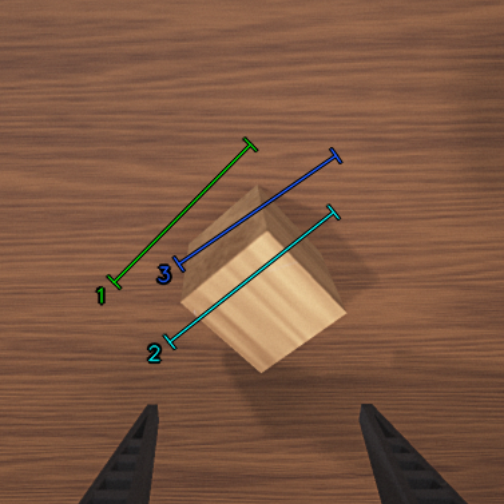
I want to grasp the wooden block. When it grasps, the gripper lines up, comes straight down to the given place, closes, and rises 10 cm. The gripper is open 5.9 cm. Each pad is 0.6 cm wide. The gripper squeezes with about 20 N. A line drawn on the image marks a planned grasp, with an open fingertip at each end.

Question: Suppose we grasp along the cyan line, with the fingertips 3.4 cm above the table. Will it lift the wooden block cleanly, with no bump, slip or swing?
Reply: Yes
